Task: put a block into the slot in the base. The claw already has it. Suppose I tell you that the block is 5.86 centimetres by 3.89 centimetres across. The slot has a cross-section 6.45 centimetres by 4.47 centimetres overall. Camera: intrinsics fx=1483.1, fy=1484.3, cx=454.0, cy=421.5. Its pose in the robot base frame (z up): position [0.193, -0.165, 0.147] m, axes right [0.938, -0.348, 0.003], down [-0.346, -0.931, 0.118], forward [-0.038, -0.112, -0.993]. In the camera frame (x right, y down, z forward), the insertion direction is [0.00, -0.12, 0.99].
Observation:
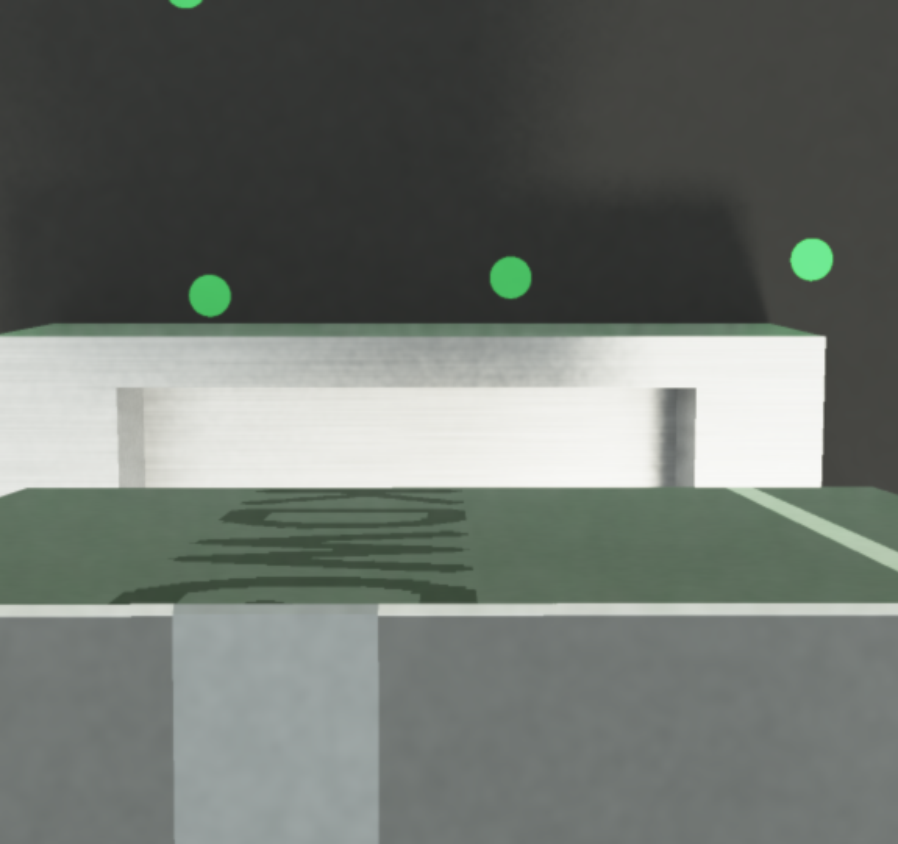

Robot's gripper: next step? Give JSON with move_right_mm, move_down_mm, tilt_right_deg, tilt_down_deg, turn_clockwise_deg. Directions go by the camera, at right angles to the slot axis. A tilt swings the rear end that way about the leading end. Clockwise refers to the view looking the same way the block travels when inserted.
{"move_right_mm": -4.8, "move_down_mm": 1.9, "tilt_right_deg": 0, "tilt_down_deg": 4, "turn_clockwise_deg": 0}
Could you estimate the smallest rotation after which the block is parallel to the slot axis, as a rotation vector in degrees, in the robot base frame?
[4, -2, 0]
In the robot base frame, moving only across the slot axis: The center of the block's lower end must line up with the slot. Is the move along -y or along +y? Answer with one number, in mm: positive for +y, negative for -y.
0
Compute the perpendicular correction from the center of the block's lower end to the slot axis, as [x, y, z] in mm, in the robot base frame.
[-5.2, -0.1, 0.0]
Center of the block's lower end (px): (450, 762)
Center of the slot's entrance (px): (407, 584)
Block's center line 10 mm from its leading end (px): (451, 806)
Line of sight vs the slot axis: 13°
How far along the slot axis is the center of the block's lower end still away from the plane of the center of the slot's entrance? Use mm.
Can't tell exactly when looking along the axis: probably 58 to 76 mm. A look from the side would help.
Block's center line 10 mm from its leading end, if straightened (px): (450, 817)
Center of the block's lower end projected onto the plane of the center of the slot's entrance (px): (450, 568)
